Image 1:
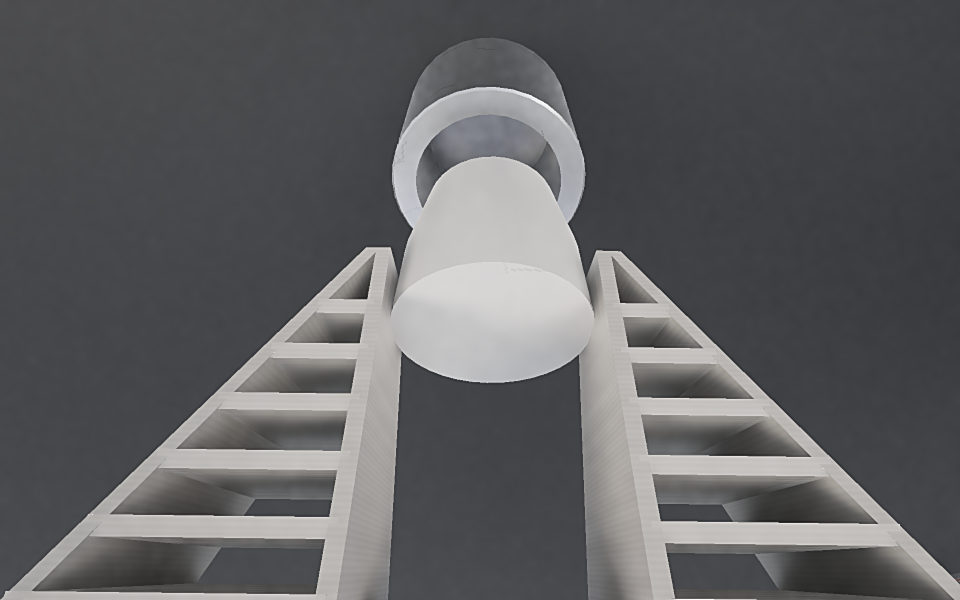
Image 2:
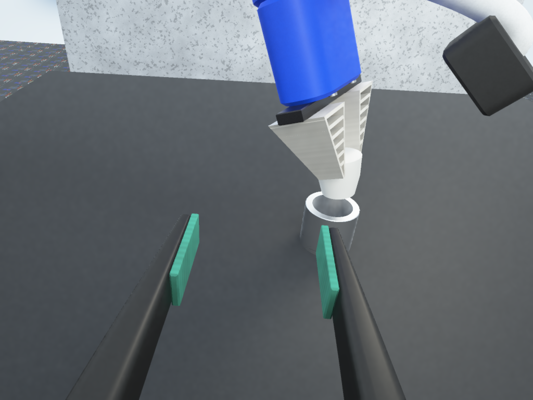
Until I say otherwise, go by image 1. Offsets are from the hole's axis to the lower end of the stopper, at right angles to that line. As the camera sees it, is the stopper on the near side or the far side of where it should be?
the near side
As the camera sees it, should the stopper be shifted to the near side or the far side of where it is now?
the far side
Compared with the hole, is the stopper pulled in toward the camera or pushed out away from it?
Pulled in
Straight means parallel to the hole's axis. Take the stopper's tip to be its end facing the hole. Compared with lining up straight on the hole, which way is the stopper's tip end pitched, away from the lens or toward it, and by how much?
Toward the lens, 10.7°
